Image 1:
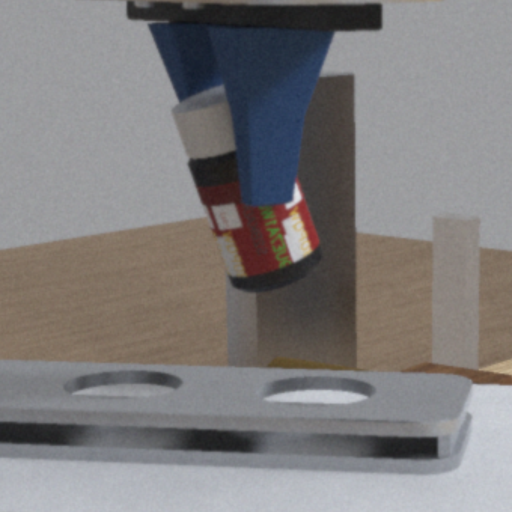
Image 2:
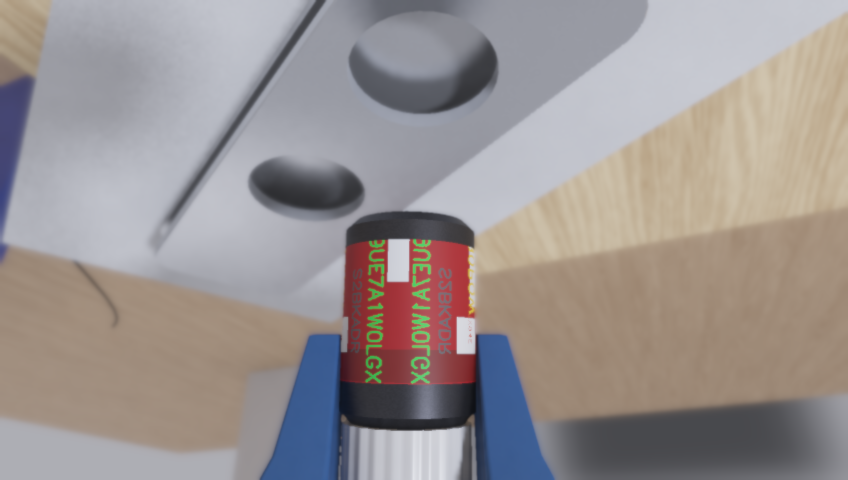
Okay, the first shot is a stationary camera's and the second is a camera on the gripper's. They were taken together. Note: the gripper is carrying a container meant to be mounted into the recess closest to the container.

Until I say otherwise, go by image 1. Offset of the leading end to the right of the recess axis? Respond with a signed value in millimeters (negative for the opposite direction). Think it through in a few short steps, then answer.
Leading end at [279, 275], recess at [315, 390]
Gap along the axis ≈ 31.7 mm
Pushed straight in, it lands at [282, 392]
Its miss has a component of 33.9 px to the left
Scale that way ≈ 3.73 px/mm
Offset = 33.9 / 3.73 = 9.1 mm
Final answer: -9.1
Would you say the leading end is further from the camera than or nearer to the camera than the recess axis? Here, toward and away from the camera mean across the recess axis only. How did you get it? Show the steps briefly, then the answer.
Image 1: leading end at [279, 275], recess at [315, 390]
Image 2: leading end at [410, 223], recess at [422, 75]
Let g be the gap along the axis, d the offset away from image 1's camera, and s the offset to the right in image 1
s ≈ -9.1 mm
In image 1 it looks 30.4 mm out along the axis: 0.97 g + 0.25 d = 30.4
In image 2 it looks -2.8 mm across the axis (right is positive): -0.9 d + 0.44 s = -2.8
Solving: g = 31.7 mm, d = -1.3 mm
Final answer: Nearer
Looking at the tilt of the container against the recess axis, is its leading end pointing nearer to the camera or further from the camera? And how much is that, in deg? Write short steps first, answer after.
If it were straight, the container would be seen about 80° from end-on
It's seen about 73° from end-on
Its back end leans 80 - 73 = 7° nearer to the camera, so its leading end points further from the camera
Final answer: 7° further
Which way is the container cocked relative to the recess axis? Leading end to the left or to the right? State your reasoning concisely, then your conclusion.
Leading end at [279, 275]
30 mm back along its center line: [242, 168]
If it were straight, that would be at [277, 160]
The difference has a component of 35.1 px to the left
At about 3.91 px/mm, that's 35.1 / 3.91 = 9.0 mm
Its back end leans asin(9.0 / 30) = 17° that way, so its leading end points to the right
Final answer: Right
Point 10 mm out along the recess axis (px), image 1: [315, 354]
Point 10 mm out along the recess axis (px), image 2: [423, 110]
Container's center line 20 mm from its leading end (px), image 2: [409, 325]
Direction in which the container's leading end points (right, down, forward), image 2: [0.01, -0.98, 0.19]
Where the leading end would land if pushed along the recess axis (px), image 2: [411, 104]
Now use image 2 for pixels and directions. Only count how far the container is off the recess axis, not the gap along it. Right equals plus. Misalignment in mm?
-2.6 mm
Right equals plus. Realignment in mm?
2.6 mm
